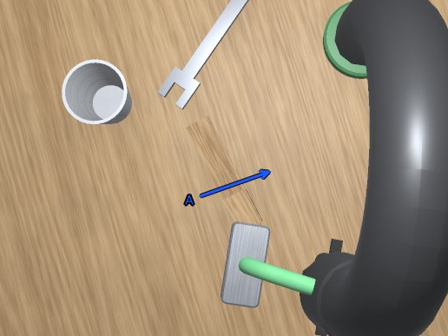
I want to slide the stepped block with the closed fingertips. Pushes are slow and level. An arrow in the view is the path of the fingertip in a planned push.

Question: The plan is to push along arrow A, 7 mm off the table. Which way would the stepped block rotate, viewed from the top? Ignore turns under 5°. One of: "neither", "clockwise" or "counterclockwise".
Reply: clockwise
